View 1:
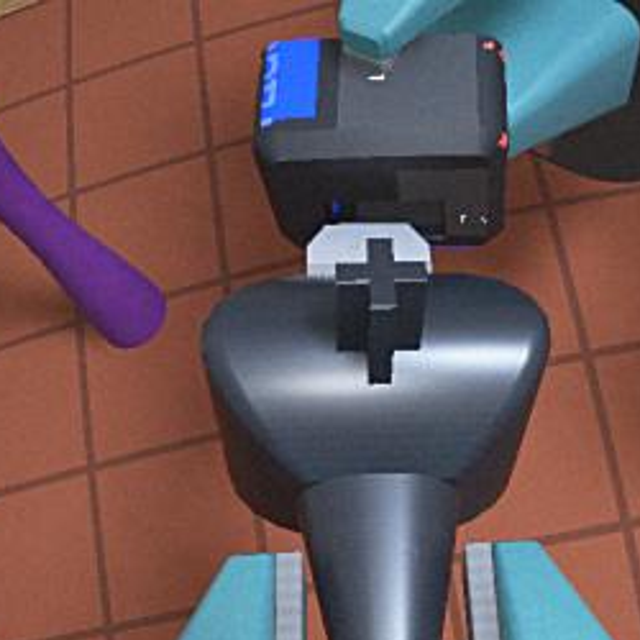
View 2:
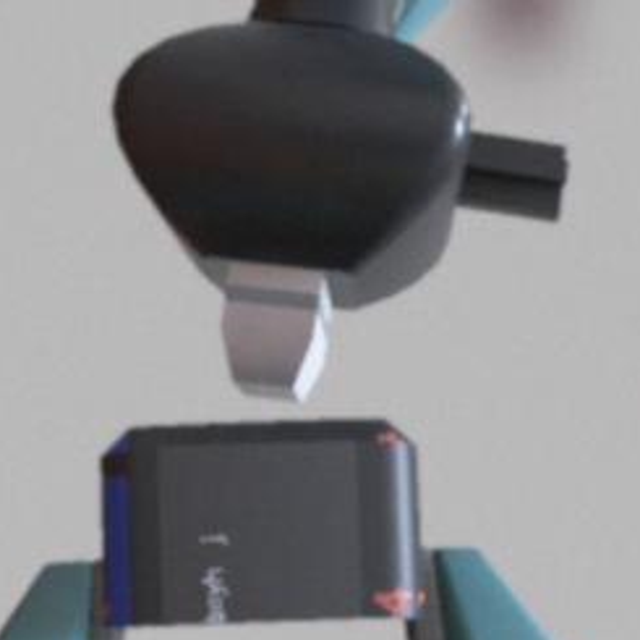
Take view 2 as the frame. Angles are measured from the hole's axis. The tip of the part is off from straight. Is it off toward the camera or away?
away
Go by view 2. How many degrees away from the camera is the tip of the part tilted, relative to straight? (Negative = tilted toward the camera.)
4°
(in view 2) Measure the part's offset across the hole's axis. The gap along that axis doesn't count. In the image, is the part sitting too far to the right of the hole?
Yes
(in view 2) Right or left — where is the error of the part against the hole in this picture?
Right
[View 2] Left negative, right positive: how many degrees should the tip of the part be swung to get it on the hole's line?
10°
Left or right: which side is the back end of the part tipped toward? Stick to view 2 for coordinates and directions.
Right
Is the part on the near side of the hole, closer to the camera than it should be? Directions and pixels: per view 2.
No
